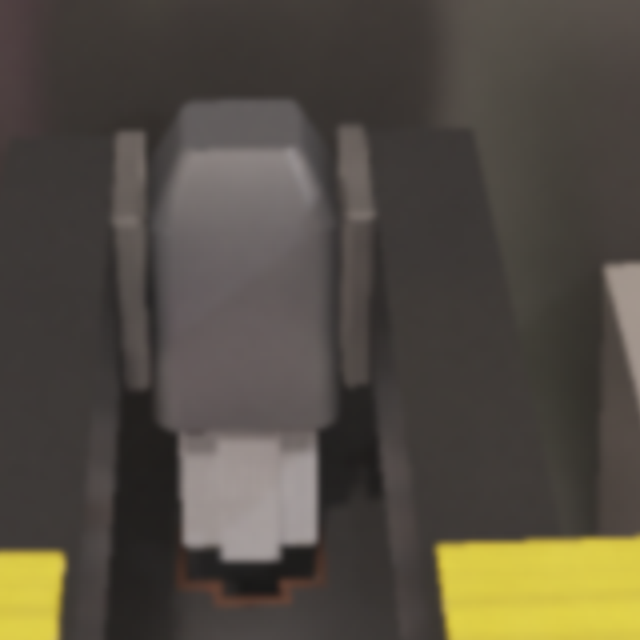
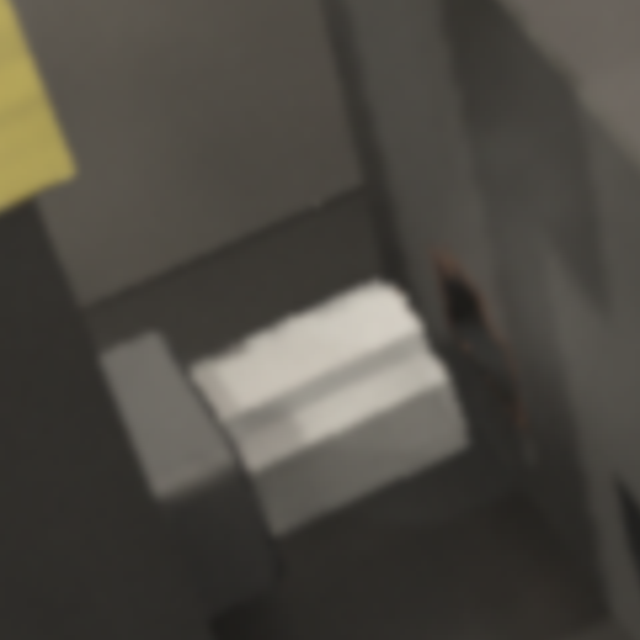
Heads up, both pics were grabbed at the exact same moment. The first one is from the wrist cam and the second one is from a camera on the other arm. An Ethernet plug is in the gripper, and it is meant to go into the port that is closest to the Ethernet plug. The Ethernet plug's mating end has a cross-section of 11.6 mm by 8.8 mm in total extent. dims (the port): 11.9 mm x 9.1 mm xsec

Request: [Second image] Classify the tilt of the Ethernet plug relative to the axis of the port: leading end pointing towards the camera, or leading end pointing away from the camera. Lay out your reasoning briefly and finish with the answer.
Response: If it were straight, the Ethernet plug would be seen about 78° from end-on
It's seen about 81° from end-on
Its tail end leans 81 - 78 = 3° away from the camera, so its leading end points towards the camera
Answer: towards
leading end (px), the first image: (249, 523)
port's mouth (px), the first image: (251, 556)
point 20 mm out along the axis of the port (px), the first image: (246, 384)
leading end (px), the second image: (425, 360)
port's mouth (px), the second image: (478, 337)
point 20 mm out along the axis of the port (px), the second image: (208, 450)
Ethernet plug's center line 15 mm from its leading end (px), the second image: (225, 454)
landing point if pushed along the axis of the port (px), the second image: (479, 338)
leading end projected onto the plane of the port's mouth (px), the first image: (250, 556)
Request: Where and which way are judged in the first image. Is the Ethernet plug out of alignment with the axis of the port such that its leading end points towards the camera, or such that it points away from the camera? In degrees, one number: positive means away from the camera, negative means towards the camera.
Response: -3
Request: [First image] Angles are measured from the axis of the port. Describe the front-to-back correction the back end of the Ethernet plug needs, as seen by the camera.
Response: Leaning toward the camera
